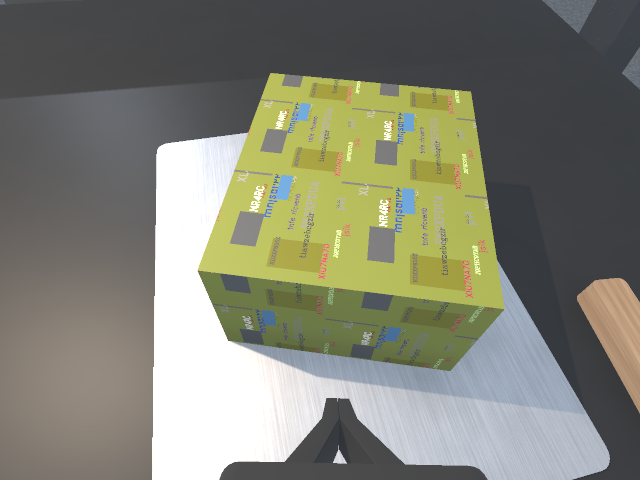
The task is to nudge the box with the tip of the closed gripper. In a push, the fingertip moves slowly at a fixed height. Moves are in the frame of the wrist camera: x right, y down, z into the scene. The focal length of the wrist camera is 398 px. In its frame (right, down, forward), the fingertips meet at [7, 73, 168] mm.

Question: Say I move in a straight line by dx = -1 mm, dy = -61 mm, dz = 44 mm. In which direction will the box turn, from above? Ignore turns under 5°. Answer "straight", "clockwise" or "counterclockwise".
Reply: straight
